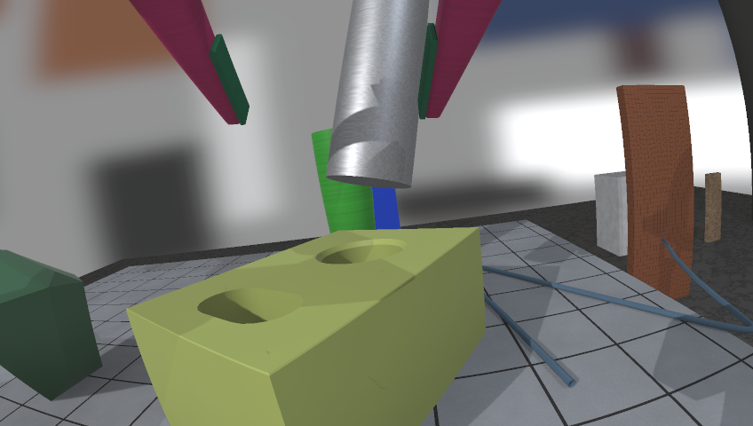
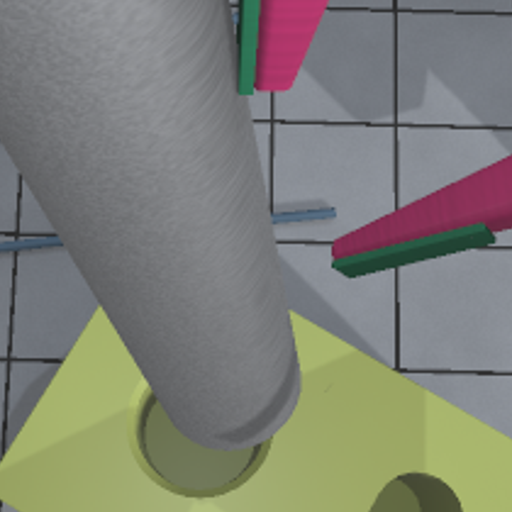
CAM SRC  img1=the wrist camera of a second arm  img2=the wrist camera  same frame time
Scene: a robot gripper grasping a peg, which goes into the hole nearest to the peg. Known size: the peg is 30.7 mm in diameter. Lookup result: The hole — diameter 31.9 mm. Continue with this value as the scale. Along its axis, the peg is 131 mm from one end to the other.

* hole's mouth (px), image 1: [361, 250]
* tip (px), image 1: [368, 182]
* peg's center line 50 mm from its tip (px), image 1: [384, 54]
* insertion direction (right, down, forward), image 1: [0.14, 0.98, 0.14]
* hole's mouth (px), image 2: [200, 423]
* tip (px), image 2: [230, 382]
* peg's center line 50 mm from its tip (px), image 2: [189, 275]
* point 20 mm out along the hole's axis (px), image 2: [200, 416]
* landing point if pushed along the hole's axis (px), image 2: [227, 394]
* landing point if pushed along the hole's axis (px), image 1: [378, 252]
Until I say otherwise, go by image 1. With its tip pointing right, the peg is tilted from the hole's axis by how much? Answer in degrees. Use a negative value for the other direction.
-15
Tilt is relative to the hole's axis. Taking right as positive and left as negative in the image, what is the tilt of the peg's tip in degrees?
-15°
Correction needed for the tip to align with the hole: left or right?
left
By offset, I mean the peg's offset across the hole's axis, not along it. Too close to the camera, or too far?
Too close.
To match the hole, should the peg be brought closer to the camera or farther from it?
Farther
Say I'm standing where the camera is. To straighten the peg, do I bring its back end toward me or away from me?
Toward
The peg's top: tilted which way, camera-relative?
Away from the camera.
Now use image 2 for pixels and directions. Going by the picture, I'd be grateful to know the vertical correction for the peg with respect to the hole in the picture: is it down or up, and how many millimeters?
Down, 7 mm
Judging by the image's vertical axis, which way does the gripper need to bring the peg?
Down
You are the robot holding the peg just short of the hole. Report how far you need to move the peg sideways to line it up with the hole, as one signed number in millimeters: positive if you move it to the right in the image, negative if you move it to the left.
-7 mm
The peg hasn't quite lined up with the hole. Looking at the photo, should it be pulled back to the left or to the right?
It should be pulled back to the left.
